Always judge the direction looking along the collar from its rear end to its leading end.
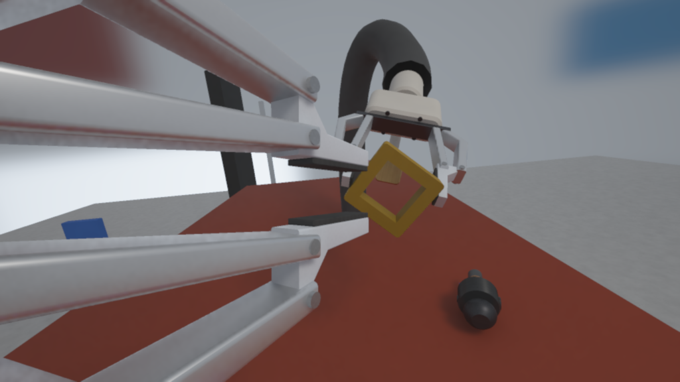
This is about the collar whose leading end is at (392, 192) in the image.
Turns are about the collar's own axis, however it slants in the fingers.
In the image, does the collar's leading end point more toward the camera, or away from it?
Toward
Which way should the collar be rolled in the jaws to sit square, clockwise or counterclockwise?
Clockwise
